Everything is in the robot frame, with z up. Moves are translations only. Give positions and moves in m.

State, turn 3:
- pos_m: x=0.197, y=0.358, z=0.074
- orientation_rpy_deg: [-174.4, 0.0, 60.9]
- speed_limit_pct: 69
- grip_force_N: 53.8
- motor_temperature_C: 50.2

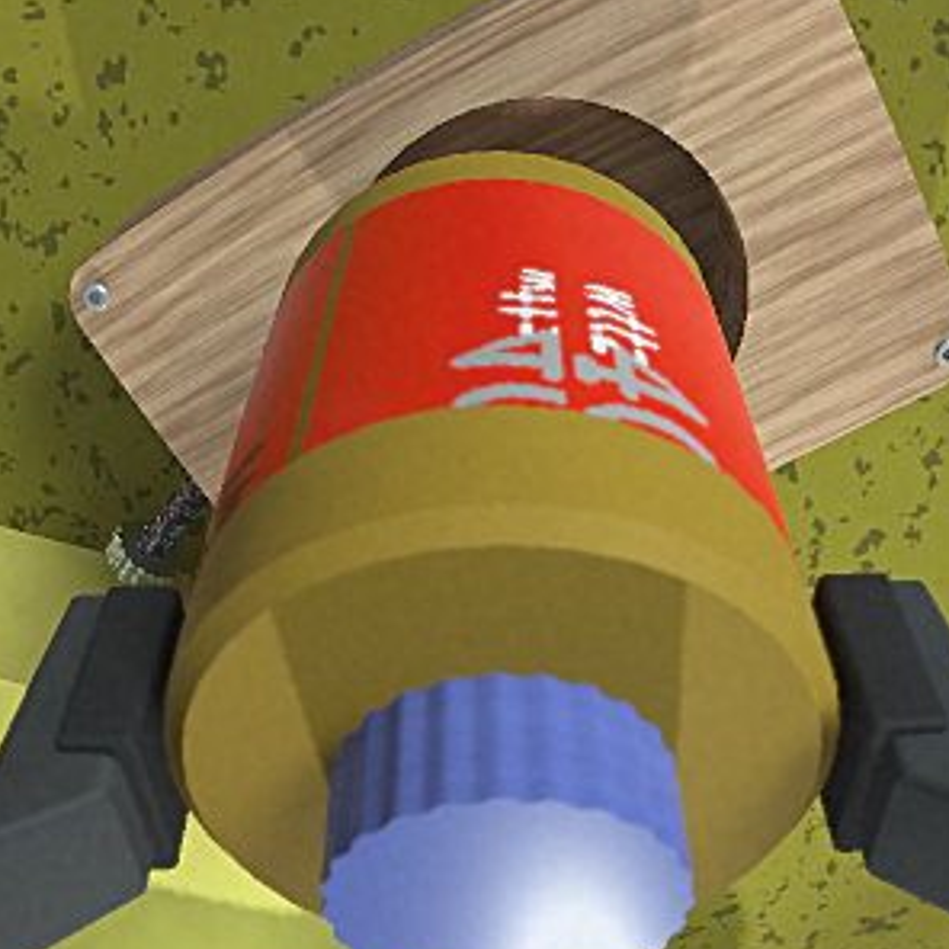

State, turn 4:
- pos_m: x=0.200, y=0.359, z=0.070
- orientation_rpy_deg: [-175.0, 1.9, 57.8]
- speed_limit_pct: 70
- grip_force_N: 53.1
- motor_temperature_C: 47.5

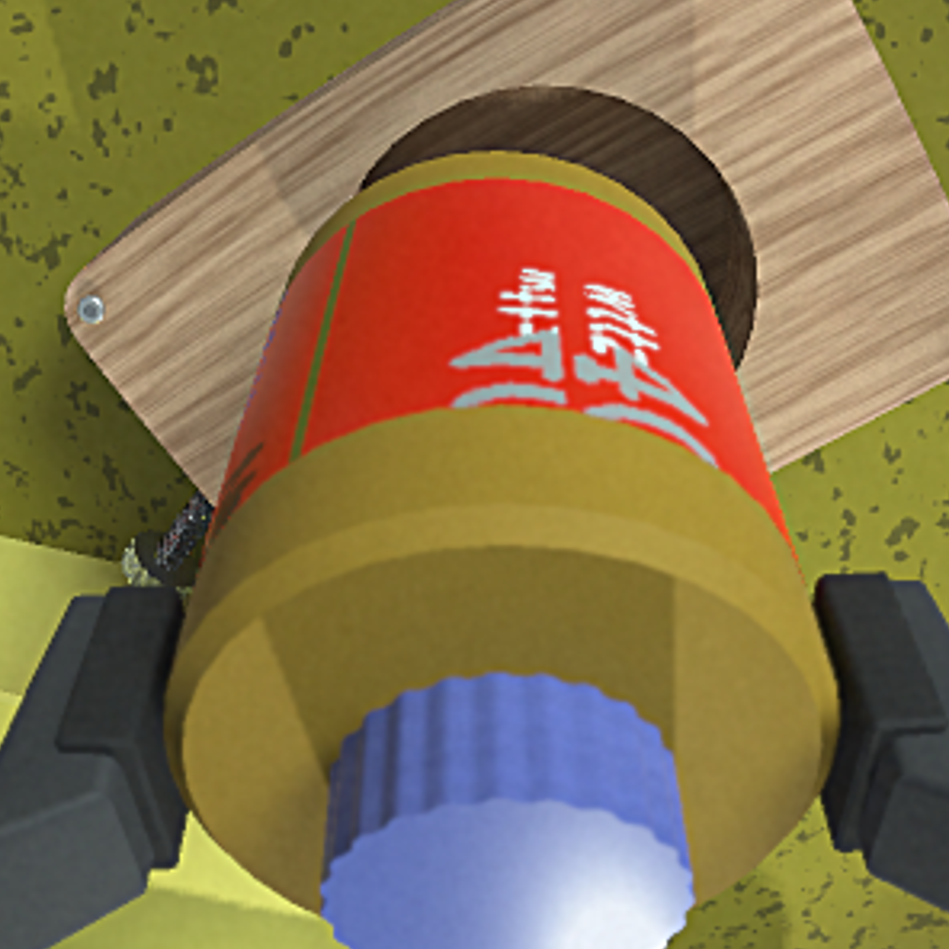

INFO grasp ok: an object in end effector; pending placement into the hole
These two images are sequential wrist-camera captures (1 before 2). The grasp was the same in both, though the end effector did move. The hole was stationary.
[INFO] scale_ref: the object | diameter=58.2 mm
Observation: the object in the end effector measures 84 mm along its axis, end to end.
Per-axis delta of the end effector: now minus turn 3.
x=0.003, y=0.001, z=-0.004

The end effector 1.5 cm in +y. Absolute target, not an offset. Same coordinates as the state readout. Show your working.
Now at x=0.200, y=0.359, z=0.070
Move by x=0.000, y=0.015, z=0.000
x: 0.200 + 0.000 = 0.200
y: 0.359 + 0.015 = 0.374
z: 0.070 + 0.000 = 0.070
Final answer: x=0.200, y=0.374, z=0.070

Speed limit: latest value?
70%
